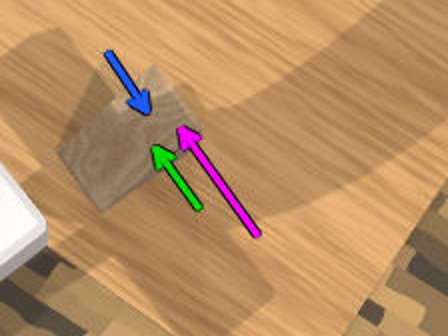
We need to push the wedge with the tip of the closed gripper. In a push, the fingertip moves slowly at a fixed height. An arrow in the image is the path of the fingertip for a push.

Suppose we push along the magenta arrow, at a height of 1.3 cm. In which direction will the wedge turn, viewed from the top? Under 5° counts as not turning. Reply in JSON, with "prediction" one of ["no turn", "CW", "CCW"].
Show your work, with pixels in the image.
The push goes from [256, 234] to [181, 129].
In the image, it goes mostly up.
The center of mass is at [140, 135].
The push's line passes right of the center of mass.
Pushing up, right of the center of mass, turns it counterclockwise.
Answer: {"prediction": "CCW"}
